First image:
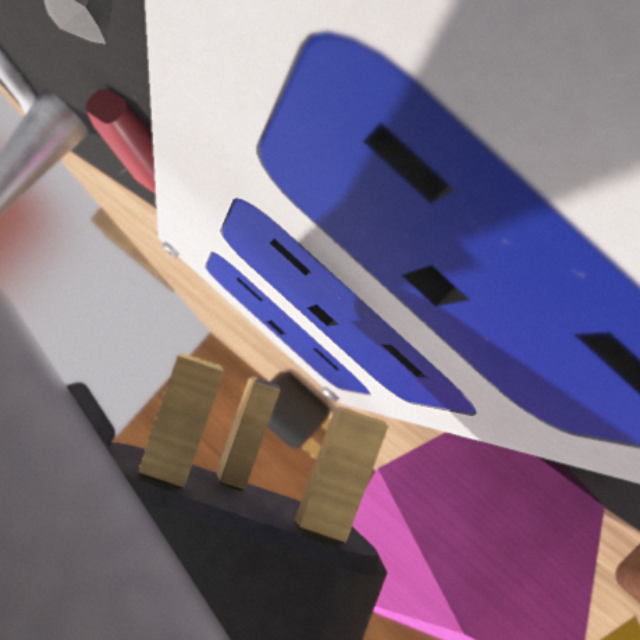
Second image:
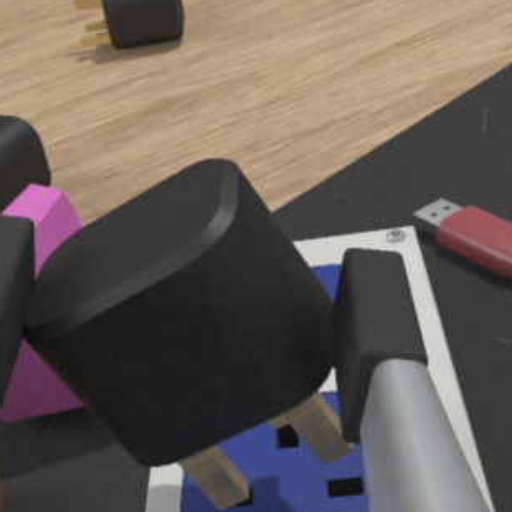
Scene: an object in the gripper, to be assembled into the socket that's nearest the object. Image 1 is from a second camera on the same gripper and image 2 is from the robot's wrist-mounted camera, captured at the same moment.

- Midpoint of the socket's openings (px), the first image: (332, 313)
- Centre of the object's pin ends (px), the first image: (271, 383)
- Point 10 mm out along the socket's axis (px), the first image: (288, 361)
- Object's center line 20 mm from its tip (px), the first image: (225, 513)
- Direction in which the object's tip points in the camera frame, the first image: [0.32, -0.94, -0.08]
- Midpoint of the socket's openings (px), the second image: (288, 458)
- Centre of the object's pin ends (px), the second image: (284, 439)
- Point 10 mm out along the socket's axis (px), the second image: (281, 422)
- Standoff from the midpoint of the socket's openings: 15 mm
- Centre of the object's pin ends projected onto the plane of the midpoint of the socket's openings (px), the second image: (294, 495)
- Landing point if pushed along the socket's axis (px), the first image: (343, 304)
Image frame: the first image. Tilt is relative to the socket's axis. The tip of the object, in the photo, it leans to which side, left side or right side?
left
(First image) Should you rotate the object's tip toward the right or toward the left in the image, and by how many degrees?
Toward the right, 23°
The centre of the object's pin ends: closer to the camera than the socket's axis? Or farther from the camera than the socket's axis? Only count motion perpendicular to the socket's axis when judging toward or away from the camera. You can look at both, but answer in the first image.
Closer
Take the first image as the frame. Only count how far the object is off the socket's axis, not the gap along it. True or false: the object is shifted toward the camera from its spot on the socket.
True
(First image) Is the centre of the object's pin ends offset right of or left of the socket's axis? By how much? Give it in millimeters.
0 mm
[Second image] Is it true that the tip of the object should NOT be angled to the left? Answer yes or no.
no
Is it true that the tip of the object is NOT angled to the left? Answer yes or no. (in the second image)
yes
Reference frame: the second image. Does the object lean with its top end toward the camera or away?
away
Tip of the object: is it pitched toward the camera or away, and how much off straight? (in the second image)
Toward, 3°
